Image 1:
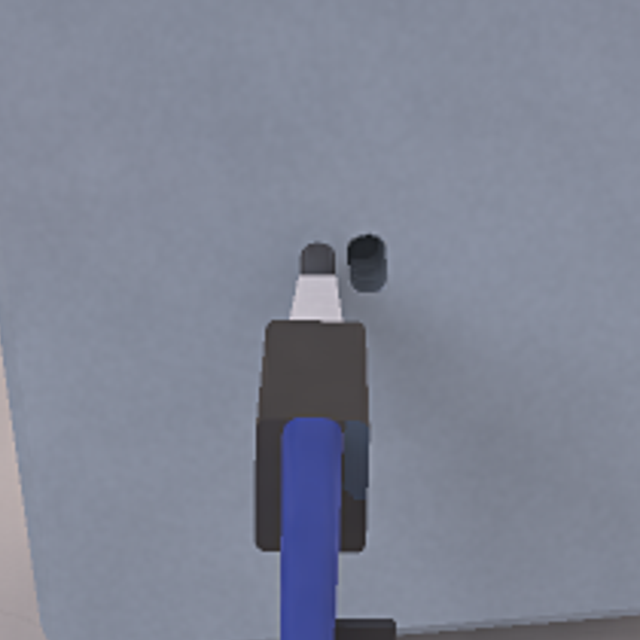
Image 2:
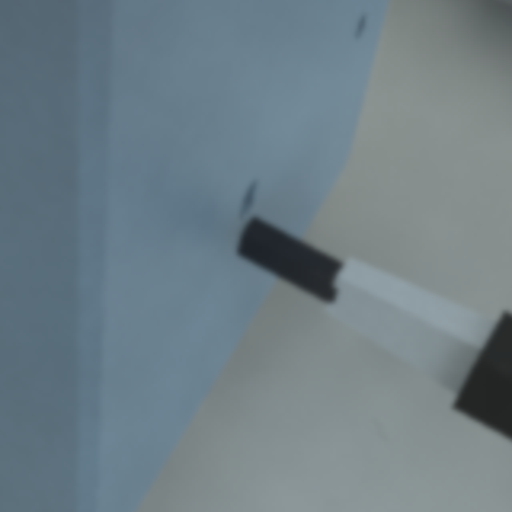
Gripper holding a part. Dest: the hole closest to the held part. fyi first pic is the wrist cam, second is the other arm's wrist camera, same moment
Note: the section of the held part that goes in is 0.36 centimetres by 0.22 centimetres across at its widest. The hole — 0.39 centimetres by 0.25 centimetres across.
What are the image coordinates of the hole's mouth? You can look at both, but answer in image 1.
[367, 264]

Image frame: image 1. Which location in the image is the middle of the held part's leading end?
[317, 269]

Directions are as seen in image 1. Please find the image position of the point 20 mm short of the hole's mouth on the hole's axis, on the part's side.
[391, 367]

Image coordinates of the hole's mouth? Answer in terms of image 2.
[248, 201]

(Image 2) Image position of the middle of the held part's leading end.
[245, 235]

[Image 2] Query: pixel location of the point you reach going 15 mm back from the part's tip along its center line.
[421, 329]

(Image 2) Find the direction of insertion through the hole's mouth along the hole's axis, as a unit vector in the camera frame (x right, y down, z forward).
[-0.88, -0.42, 0.22]

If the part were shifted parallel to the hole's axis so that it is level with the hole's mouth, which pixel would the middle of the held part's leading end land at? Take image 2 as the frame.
[229, 228]

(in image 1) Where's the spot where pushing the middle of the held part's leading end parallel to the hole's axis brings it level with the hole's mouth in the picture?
[317, 263]

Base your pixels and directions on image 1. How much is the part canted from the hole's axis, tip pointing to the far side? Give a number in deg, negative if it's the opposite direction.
-1.0

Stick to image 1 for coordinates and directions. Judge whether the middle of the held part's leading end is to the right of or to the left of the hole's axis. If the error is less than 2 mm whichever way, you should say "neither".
Left

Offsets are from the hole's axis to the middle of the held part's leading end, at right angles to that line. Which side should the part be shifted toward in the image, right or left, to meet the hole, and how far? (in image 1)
Right, 3.2 mm

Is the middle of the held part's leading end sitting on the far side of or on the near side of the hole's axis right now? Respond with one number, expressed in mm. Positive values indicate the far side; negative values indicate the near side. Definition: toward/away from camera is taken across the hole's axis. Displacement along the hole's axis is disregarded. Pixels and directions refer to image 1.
-0.7

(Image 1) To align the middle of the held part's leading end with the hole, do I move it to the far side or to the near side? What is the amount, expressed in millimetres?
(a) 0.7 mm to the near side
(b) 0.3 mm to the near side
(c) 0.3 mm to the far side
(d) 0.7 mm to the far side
d

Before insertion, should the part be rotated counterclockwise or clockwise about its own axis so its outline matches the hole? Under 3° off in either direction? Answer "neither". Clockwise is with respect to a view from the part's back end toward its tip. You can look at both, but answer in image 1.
Counterclockwise

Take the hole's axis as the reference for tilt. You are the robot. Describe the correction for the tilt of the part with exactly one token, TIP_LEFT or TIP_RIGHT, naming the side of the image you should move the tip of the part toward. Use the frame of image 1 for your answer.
TIP_LEFT

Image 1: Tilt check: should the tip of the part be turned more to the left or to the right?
left
